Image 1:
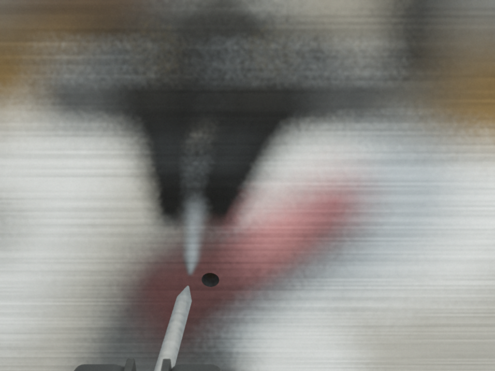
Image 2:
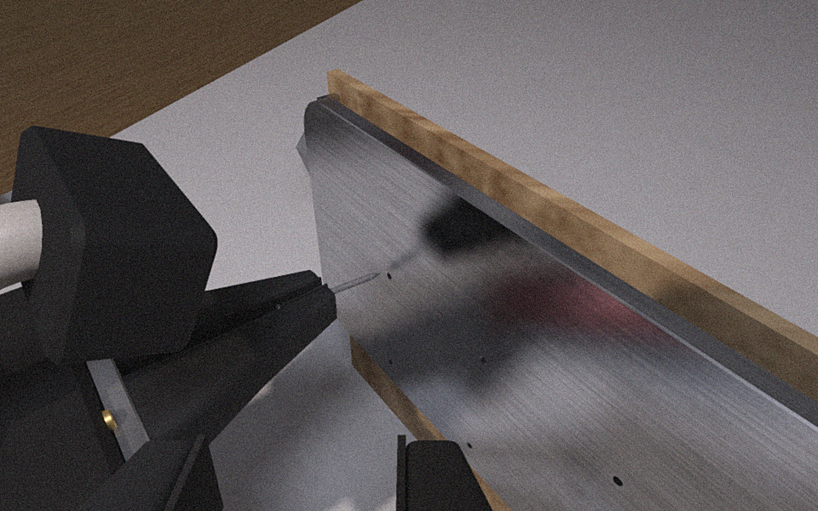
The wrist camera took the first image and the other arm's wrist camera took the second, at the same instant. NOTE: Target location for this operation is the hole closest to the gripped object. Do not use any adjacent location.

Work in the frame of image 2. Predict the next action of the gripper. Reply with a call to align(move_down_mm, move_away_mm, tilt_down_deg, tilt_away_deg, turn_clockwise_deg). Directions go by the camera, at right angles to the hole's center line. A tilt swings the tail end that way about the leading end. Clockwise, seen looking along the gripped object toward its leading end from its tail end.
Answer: align(2.3, -2.3, 5, 1, 0)
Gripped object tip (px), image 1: (187, 286)
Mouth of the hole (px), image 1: (210, 279)
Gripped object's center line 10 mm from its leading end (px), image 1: (174, 332)
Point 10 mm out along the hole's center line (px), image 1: (205, 327)
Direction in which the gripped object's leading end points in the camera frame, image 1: [0.05, -0.41, 0.91]
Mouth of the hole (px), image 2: (389, 276)
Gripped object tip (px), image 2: (380, 273)
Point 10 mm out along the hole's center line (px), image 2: (364, 288)
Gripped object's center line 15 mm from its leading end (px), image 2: (340, 288)
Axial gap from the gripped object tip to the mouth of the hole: 1.4 mm
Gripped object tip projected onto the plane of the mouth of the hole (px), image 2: (383, 271)
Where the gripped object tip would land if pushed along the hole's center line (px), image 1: (188, 280)
